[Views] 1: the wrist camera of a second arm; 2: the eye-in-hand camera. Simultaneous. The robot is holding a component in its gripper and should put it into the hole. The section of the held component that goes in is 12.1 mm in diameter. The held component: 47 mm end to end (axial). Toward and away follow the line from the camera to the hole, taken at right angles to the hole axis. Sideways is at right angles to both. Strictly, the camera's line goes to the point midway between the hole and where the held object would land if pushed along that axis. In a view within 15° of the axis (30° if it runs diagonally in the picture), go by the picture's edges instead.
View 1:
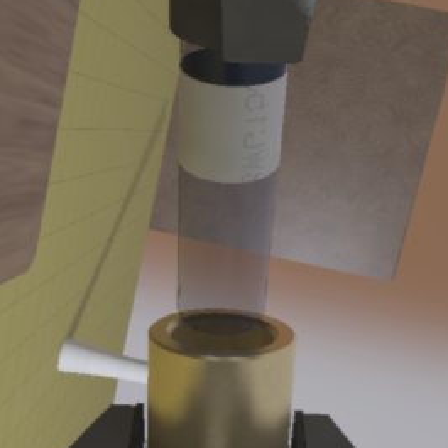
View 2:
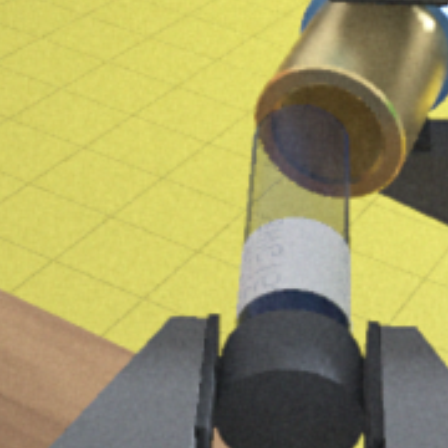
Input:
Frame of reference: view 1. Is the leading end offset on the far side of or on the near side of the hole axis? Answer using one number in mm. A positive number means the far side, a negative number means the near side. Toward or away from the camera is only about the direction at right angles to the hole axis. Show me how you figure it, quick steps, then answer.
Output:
View 1: leading end at [220, 311], hole at [222, 331]
View 2: leading end at [301, 140], hole at [327, 135]
Let g be the gap along the axis, d the offset away from view 1's camera, and s the offset to the right in view 1
s ≈ -0.4 mm
In view 1 it looks 2.7 mm out along the axis: 0.94 g + 0.34 d = 2.7
In view 2 it looks -2.5 mm across the axis (right is positive): -0.93 d - 0.37 s = -2.5
Solving: g = 1.8 mm, d = 2.8 mm
So: 2.8
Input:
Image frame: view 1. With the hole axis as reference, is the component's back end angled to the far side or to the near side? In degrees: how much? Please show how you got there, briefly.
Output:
If it were straight, the component would be seen about 71° from end-on
It's seen about 53° from end-on
Its back end leans 71 - 53 = 18° to the near side, so its leading end points to the far side
So: 18 degrees to the near side
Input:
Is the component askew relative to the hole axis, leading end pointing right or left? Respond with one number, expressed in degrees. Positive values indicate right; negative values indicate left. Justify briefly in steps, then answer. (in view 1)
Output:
Leading end at [220, 311]
30 mm back along its center line: [231, 104]
If it were straight, that would be at [230, 84]
The difference has a component of 1.8 px right
At about 8.34 px/mm, that's 1.8 / 8.34 = 0.2 mm
Its back end leans asin(0.2 / 30) = 0° that way
So: 0
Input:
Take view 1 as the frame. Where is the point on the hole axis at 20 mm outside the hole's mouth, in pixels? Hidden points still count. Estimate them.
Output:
[229, 182]
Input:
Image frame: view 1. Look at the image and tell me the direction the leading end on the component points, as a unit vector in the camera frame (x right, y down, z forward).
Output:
[-0.01, 0.79, 0.62]
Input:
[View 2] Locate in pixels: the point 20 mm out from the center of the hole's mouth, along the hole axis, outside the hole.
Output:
[271, 229]
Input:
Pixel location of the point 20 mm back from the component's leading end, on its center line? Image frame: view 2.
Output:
[296, 242]
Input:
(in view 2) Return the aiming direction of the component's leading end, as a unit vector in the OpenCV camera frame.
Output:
[0.06, -0.63, 0.78]
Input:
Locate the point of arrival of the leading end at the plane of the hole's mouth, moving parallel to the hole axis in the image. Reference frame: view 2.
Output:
[305, 132]
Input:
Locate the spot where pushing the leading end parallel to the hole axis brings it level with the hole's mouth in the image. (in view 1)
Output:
[220, 323]
